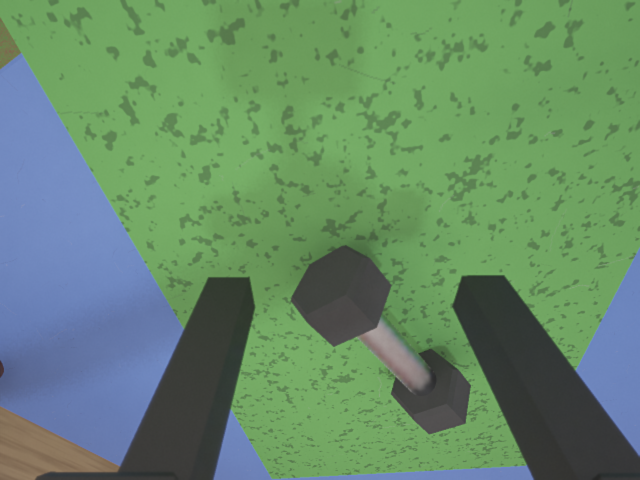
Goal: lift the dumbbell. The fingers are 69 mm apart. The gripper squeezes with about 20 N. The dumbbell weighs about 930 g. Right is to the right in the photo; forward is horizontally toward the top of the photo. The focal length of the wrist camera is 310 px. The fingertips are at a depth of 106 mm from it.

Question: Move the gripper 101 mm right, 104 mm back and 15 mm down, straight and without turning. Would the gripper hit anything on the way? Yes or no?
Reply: No

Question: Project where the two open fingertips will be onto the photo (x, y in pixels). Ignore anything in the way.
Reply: (456, 408) and (579, 407)

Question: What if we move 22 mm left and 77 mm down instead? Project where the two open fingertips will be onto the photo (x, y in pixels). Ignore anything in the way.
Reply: (239, 193) and (365, 191)

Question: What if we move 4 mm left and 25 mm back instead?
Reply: (250, 338) and (428, 337)

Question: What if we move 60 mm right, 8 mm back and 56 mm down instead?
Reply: (393, 226) and (530, 225)
